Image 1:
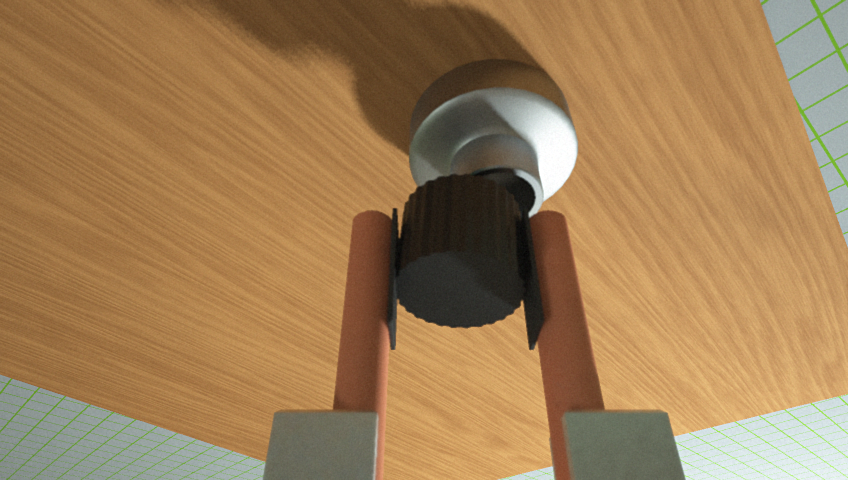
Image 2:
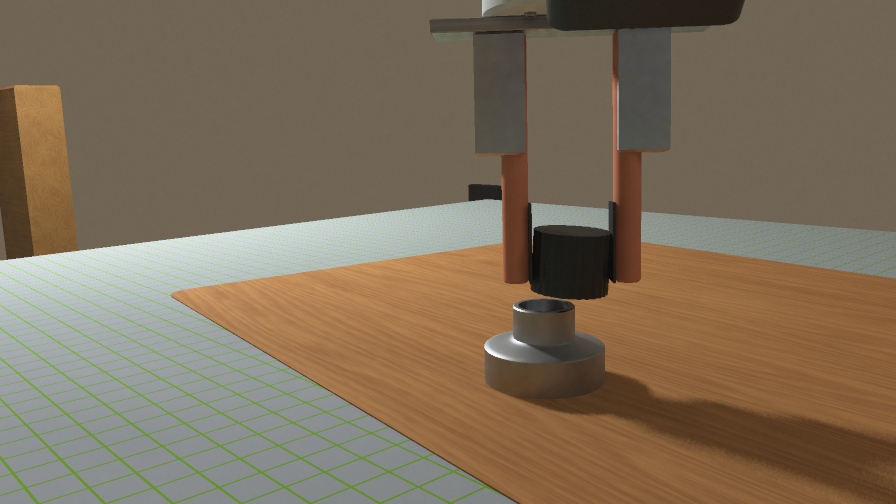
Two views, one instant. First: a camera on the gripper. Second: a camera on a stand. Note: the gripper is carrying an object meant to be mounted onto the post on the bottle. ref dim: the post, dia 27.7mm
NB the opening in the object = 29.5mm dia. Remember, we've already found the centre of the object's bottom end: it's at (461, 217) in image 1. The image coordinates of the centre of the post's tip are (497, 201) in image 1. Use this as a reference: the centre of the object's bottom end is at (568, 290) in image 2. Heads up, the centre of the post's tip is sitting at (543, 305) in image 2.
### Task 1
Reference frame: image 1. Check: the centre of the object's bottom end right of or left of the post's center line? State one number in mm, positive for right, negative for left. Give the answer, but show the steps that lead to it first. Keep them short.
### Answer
Leading end at (461, 217), post at (497, 201)
Gap along the axis ≈ 6.3 mm
Pushed straight on, it lands at (460, 202)
Its miss has a component of 37.2 px left
Scale that way ≈ 3.34 px/mm
Offset = 37.2 / 3.34 = 11.1 mm
So: -11.1

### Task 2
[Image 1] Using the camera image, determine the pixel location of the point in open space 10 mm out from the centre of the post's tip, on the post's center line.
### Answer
(500, 225)

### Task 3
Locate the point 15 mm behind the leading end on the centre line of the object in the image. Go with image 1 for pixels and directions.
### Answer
(460, 256)

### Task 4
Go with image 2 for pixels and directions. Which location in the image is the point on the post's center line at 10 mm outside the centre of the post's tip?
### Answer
(543, 283)

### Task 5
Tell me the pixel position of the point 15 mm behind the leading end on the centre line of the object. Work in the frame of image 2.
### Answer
(571, 257)

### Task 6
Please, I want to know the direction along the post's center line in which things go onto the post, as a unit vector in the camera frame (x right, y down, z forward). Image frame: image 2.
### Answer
[0.03, 0.99, 0.17]

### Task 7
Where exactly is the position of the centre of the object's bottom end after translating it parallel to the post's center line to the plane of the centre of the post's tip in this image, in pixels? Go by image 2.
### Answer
(568, 304)
